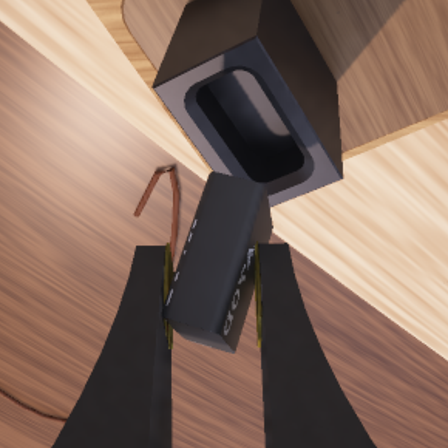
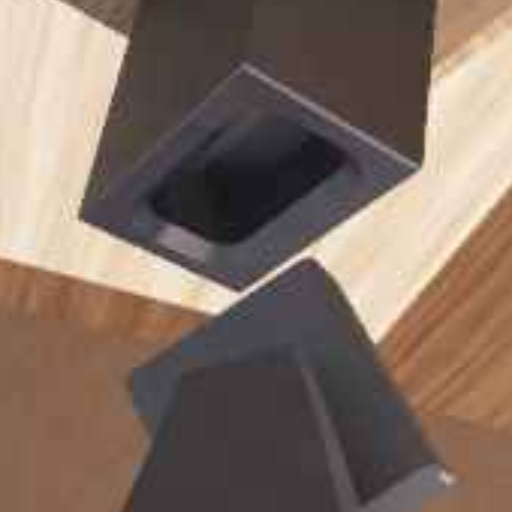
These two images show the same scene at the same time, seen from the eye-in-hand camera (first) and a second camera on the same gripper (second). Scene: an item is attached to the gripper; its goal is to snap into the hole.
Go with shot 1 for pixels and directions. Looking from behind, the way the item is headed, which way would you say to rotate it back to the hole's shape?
Counterclockwise.
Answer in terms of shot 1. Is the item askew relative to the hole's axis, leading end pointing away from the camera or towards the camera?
Towards
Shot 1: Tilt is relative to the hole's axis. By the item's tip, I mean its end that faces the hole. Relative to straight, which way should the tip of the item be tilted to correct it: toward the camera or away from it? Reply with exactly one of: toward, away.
away
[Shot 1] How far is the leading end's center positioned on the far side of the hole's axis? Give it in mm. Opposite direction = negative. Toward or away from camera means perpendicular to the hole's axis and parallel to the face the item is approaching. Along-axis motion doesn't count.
2.2
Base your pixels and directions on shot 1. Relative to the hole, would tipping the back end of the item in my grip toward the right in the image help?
Yes
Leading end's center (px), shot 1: [243, 202]
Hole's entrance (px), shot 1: [250, 135]
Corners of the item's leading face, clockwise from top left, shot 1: [207, 169], [265, 184], [273, 230], [225, 217]
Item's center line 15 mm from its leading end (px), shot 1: [218, 281]
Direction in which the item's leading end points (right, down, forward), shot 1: [0.27, -0.89, 0.38]
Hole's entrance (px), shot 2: [241, 197]
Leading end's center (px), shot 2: [233, 331]
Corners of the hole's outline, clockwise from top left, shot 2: [135, 221], [258, 115], [356, 171], [227, 265]
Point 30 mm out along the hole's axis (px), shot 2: [195, 435]
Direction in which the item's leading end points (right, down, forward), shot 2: [-0.48, -0.76, 0.44]
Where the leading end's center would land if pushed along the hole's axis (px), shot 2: [258, 194]
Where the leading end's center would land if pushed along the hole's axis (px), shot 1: [250, 144]
